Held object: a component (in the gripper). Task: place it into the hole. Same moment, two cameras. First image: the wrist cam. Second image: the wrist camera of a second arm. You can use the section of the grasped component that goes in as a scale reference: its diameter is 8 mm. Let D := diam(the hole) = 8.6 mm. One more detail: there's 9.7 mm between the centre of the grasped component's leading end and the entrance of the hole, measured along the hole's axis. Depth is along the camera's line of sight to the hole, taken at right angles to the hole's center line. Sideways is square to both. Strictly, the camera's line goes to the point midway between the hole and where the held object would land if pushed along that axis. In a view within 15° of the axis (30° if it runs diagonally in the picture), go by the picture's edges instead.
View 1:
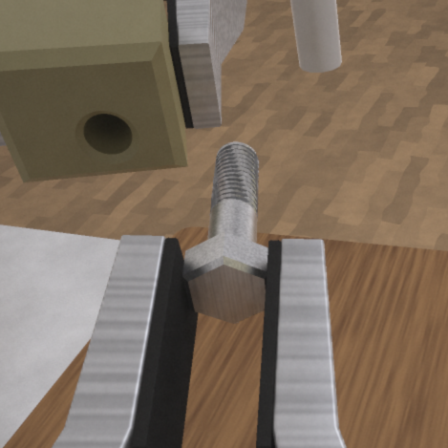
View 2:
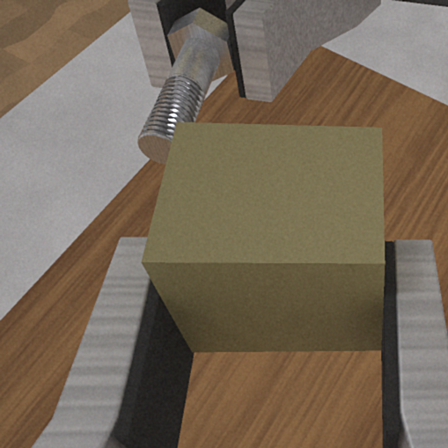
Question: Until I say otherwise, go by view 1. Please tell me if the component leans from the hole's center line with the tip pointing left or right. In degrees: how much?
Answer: 7° right
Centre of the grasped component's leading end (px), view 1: [237, 159]
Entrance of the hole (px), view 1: [107, 138]
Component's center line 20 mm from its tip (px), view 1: [233, 228]
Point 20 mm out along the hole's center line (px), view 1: [103, 203]
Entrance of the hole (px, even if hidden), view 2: [278, 187]
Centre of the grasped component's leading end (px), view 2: [158, 150]
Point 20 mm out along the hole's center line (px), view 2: [286, 113]
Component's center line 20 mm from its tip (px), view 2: [189, 82]
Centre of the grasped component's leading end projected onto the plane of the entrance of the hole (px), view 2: [148, 188]
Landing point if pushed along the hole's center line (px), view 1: [233, 131]
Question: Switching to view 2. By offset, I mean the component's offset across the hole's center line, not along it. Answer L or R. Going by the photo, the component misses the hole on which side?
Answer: L
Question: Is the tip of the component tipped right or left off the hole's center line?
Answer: Left
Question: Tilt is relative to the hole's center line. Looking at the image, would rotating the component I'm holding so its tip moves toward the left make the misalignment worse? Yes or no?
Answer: Yes
